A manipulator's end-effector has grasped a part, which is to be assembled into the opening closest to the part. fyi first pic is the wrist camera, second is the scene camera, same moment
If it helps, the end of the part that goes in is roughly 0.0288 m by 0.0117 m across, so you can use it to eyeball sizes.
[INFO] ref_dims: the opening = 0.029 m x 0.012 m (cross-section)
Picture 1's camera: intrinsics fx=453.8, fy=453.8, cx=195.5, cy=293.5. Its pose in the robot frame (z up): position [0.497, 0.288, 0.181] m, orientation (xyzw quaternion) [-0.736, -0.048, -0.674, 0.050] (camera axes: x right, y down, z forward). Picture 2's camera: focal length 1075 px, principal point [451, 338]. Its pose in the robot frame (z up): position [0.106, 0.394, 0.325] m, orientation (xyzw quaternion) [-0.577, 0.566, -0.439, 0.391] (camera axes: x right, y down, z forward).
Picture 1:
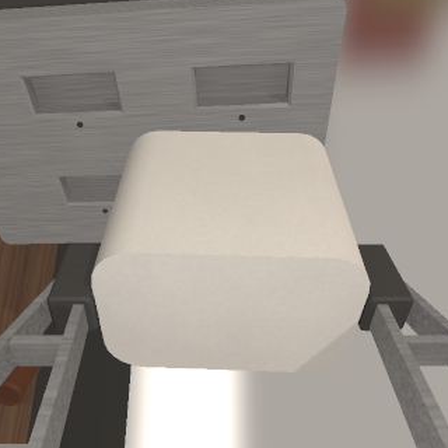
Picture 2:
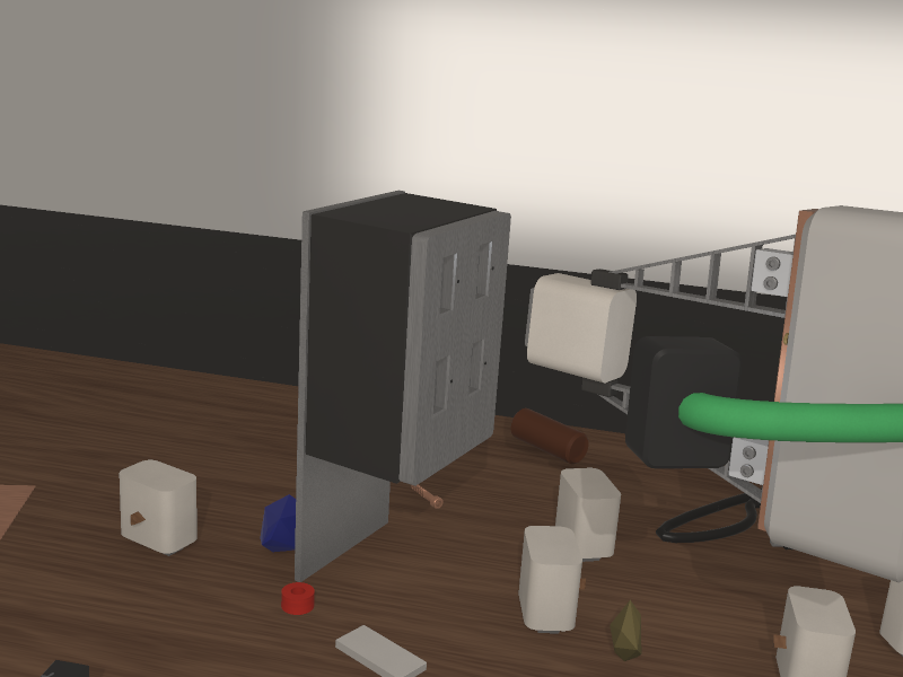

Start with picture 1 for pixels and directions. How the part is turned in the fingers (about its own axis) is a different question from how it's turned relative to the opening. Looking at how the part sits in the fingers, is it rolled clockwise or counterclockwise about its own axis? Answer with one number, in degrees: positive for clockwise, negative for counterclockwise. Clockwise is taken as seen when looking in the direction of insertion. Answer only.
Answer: 0

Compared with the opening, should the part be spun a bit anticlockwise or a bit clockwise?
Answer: anticlockwise

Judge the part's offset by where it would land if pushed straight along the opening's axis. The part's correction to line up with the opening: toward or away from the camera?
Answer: Away

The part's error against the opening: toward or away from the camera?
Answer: Toward

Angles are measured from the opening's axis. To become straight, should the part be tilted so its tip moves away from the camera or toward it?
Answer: It should be tilted so its tip moves toward the camera.

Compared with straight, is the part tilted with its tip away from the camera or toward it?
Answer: It's tilted with its tip away from the camera.
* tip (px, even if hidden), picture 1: [225, 175]
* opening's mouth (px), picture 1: [242, 87]
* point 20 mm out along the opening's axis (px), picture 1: [243, 121]
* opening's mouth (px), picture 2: [448, 285]
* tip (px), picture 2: [533, 315]
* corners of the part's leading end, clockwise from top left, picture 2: [530, 288], [542, 286], [536, 340], [524, 344]
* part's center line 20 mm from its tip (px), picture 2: [569, 323]
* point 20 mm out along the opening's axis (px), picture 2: [482, 292]
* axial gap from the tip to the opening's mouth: 50 mm
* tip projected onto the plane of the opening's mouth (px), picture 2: [444, 295]
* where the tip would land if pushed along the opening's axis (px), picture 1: [226, 77]
